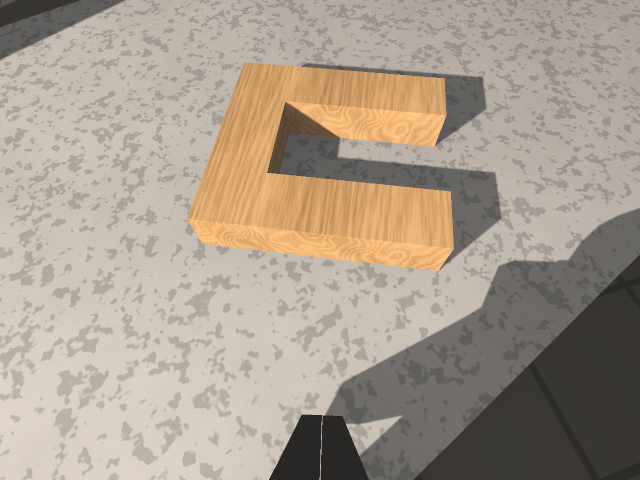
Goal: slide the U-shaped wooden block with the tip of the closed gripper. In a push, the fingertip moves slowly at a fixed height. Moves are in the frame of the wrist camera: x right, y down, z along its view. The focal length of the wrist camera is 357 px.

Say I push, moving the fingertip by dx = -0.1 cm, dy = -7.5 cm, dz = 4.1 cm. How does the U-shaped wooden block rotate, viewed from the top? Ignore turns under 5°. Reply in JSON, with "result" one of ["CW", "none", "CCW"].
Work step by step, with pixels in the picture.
The push goes from [321, 425] to [318, 200].
In the picture, it goes mostly up.
The center of mass is at [316, 154]. Projected to the push's height, it's at [317, 160].
The push's line passes through the center of mass.
Pushing up, through the center of mass, slides it with almost no turn.
Answer: {"result": "none"}
